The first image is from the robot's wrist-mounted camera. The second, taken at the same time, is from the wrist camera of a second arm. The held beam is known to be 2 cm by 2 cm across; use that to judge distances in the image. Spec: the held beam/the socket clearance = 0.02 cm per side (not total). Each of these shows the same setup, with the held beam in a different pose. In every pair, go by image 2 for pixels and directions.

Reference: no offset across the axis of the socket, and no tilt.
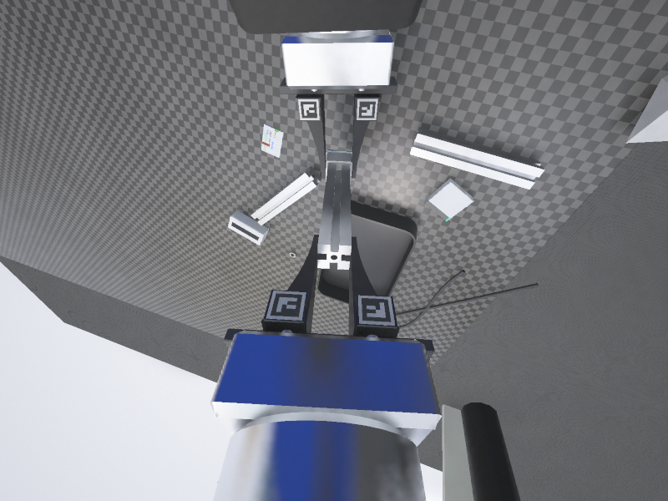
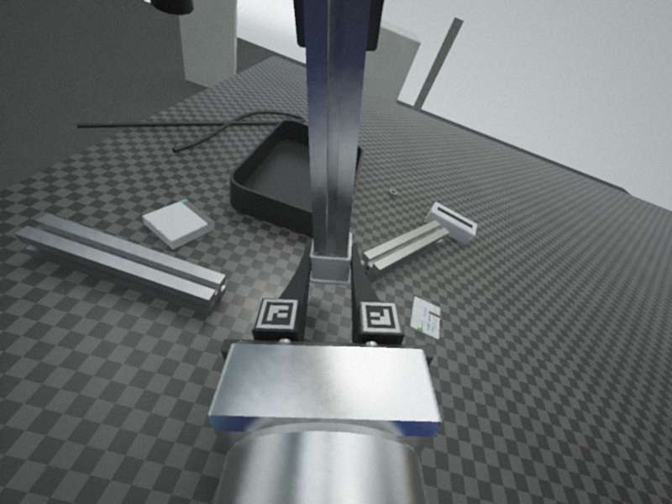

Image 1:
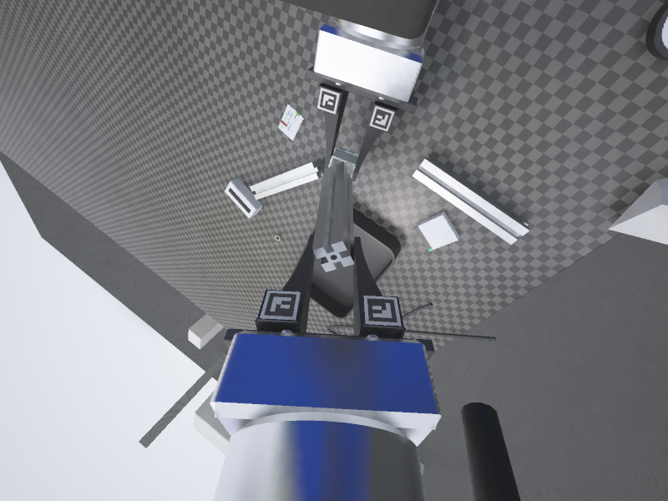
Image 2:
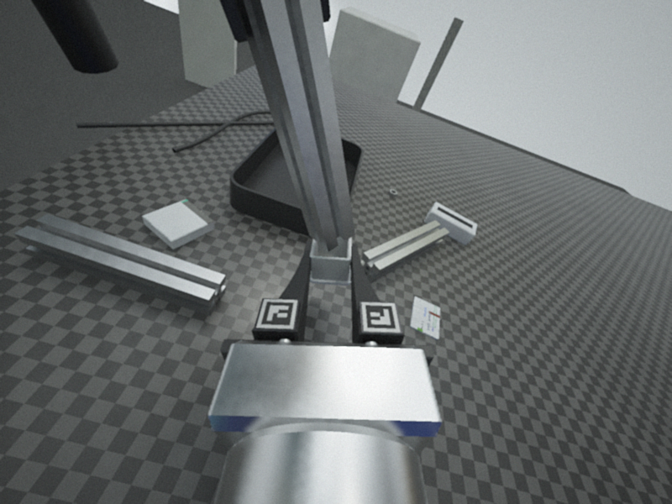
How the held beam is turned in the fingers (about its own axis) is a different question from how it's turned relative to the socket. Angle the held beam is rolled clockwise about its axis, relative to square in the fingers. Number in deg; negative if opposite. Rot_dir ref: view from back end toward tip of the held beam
-26

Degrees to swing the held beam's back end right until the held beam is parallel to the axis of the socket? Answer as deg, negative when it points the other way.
11

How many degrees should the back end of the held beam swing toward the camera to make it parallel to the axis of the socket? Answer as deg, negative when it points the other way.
0

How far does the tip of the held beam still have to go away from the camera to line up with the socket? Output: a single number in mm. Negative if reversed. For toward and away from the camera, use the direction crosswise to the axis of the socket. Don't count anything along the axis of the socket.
0
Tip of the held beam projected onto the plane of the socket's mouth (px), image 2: (331, 244)
